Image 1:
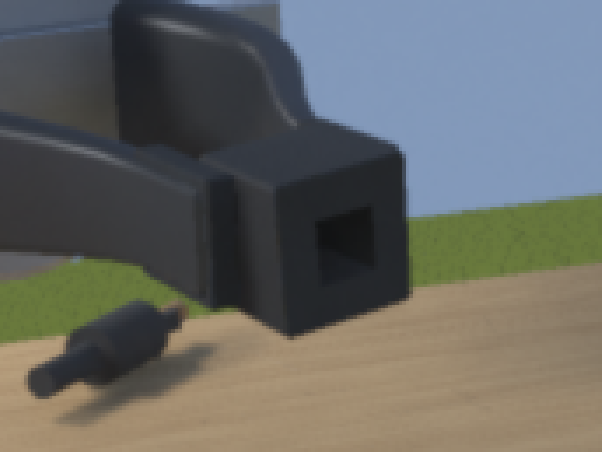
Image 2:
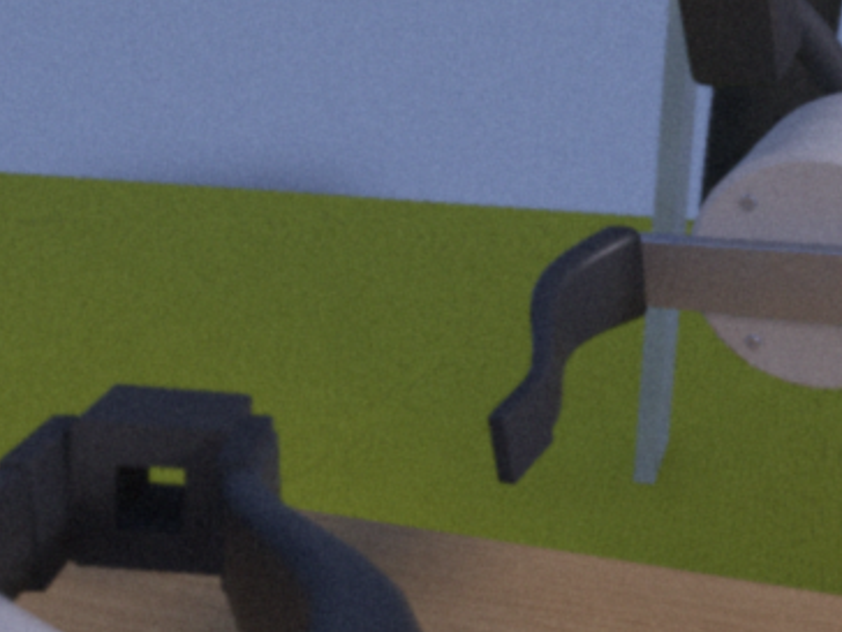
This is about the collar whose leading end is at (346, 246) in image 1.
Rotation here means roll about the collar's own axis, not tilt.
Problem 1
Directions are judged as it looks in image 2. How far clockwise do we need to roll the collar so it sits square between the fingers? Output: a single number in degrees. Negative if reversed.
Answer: -5

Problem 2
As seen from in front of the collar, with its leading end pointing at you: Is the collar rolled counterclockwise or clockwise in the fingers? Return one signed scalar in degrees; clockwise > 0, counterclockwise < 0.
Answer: -5

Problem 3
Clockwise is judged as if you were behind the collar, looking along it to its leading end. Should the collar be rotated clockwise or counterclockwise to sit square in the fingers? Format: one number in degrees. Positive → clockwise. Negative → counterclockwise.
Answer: -5

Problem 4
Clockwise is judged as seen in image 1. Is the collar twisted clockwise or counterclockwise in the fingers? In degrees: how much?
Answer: Counterclockwise, 5°
